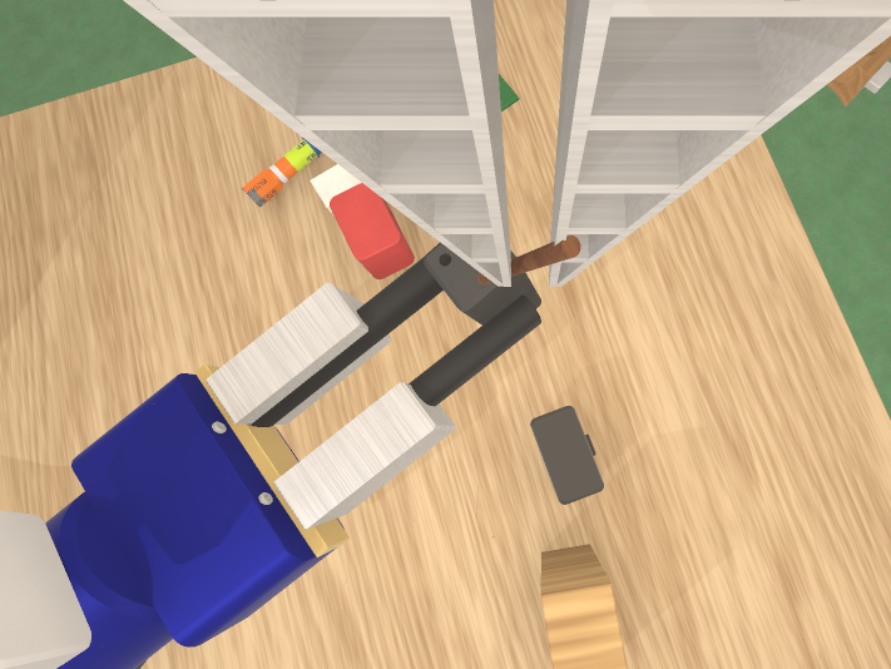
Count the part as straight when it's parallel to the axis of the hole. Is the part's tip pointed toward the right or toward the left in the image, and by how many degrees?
Toward the left, 31°
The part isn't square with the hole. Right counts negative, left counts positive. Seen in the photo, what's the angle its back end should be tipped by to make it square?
31°
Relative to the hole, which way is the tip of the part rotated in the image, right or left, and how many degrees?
Left, 31 degrees
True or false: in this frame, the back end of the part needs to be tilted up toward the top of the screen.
True
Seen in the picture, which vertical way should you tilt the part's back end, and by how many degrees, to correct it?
Up, 10°
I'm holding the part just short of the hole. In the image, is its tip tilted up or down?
Up
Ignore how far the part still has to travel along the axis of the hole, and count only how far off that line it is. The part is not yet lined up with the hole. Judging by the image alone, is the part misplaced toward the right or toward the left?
Toward the right
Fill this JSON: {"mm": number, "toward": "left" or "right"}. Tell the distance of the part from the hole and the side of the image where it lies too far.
{"mm": 16, "toward": "right"}
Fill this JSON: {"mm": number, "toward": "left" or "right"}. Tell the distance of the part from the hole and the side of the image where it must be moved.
{"mm": 16, "toward": "left"}
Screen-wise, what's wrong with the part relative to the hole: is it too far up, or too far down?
It's too far down on the screen.
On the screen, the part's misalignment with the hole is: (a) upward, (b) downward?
(b) downward
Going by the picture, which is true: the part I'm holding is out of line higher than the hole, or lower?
lower
